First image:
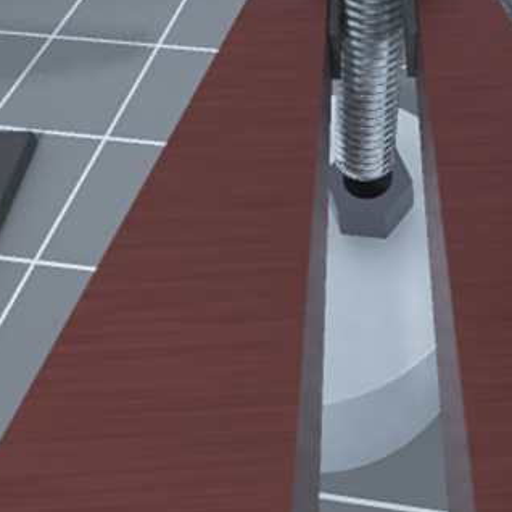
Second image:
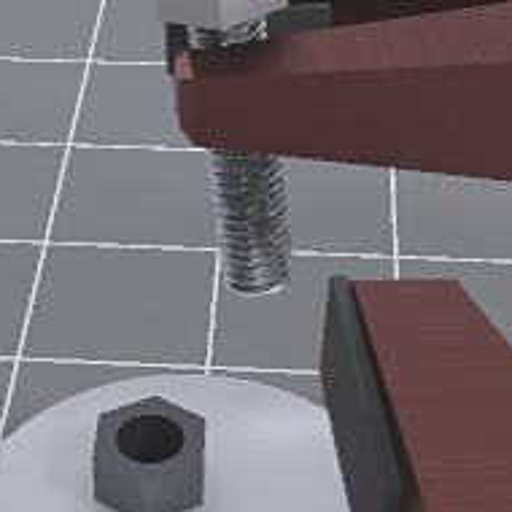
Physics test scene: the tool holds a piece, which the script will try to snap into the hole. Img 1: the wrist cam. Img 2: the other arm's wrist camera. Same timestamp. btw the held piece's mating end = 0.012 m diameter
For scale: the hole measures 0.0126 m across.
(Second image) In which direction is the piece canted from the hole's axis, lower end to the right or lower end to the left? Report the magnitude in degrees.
7 degrees right
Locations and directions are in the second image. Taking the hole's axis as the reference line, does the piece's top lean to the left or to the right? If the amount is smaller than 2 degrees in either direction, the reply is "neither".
Left
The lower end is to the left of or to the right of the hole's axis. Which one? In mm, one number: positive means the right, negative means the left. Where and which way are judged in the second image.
18.8
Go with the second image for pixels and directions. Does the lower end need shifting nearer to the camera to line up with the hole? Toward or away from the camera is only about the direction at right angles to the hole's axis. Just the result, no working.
Yes
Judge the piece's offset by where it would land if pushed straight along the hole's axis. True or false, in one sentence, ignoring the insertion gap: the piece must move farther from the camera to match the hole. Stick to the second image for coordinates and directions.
False, it must not move farther from the camera.
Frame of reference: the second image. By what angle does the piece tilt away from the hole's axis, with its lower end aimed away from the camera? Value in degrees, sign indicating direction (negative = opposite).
-4
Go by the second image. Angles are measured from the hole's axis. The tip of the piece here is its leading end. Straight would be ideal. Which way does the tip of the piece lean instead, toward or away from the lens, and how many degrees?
Toward the lens, 4°
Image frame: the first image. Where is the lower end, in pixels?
[364, 157]
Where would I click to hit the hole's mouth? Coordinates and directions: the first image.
[367, 177]
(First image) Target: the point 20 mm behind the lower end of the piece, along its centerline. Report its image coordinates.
[368, 80]
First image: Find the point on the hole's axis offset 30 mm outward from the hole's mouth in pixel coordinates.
[361, 98]
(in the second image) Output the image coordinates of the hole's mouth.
[149, 438]
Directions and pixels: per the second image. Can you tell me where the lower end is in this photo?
[258, 278]
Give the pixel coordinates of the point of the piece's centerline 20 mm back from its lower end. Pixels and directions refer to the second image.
[245, 175]
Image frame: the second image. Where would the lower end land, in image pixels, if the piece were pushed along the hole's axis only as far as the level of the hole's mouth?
[253, 426]
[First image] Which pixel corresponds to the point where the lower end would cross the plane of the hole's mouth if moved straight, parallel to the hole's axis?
[372, 248]
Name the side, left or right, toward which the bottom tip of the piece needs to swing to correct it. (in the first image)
right
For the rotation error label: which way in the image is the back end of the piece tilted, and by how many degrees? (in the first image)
Right, 5°
